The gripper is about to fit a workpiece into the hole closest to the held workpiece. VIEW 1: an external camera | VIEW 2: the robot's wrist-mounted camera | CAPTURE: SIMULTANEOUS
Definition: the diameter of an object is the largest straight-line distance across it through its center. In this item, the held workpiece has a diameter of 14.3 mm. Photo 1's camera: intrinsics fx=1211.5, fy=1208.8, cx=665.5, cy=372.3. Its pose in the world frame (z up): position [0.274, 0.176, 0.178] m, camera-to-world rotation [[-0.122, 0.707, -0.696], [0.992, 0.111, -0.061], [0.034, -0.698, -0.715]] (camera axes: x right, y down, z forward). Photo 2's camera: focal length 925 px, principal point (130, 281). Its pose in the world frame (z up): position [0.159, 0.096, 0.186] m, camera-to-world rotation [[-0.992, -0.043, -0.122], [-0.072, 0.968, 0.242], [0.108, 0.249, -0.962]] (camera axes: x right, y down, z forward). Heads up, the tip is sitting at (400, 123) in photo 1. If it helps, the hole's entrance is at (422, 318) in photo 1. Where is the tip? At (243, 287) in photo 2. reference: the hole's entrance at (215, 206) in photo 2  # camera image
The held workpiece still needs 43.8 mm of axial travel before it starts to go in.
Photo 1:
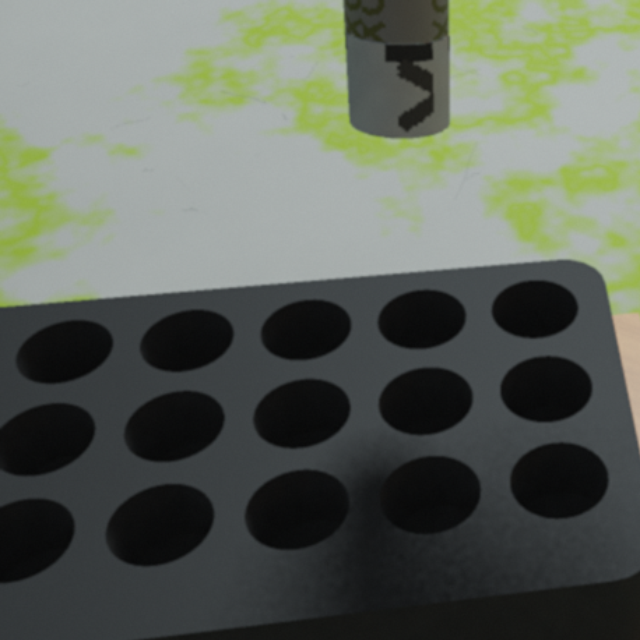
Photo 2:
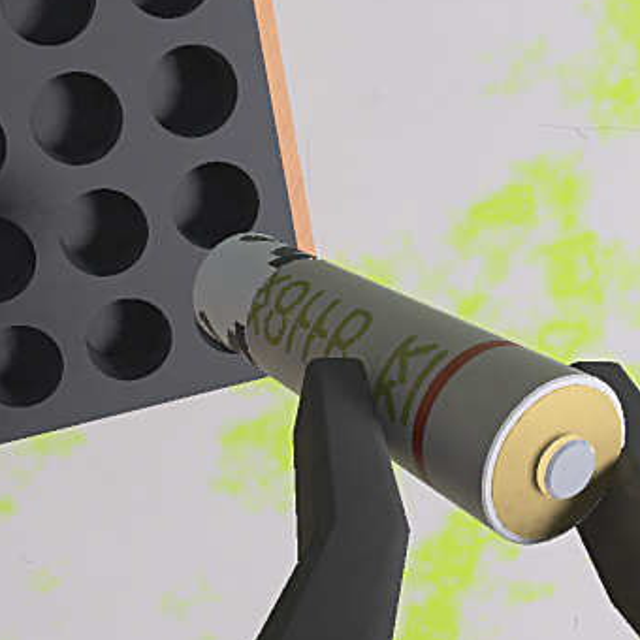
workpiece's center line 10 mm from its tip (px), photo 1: (398, 55)
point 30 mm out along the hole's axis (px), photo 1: (401, 178)
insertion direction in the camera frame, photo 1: [-0.03, 0.70, 0.72]
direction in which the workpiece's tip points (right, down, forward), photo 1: [-0.08, 0.87, 0.49]
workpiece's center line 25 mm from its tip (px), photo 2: (363, 354)
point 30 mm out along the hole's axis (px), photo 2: (258, 242)
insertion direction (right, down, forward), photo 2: [-0.11, -0.25, 0.96]
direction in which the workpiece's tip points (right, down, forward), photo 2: [-0.38, -0.26, 0.89]
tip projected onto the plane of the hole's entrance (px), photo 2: (185, 221)
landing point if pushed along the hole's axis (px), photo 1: (431, 340)

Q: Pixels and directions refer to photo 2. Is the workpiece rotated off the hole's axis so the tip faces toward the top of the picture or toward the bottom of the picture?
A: up

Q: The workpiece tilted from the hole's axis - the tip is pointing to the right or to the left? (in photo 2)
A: left

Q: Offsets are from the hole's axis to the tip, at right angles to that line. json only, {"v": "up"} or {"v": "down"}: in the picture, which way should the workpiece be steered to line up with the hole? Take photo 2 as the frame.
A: {"v": "up"}
